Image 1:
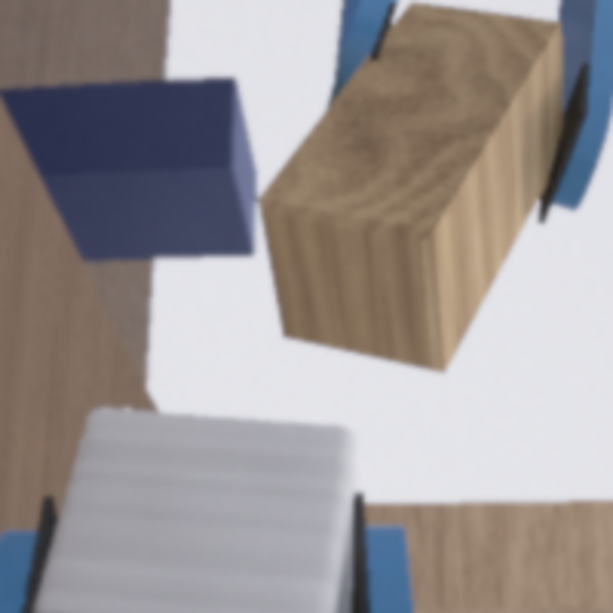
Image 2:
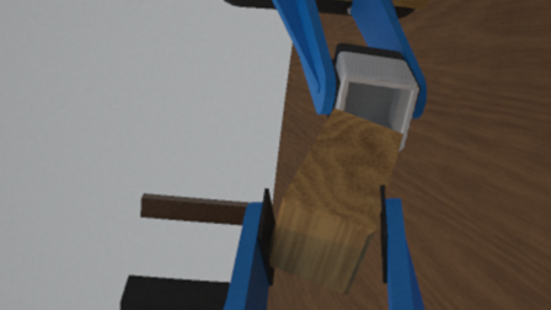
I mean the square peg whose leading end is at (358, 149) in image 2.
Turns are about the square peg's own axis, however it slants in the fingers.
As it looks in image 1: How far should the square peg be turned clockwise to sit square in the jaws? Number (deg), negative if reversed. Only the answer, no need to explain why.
+19
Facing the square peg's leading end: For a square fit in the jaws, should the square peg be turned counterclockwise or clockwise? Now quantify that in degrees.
Clockwise, 19°
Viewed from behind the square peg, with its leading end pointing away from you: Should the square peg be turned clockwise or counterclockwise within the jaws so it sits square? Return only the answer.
Counterclockwise
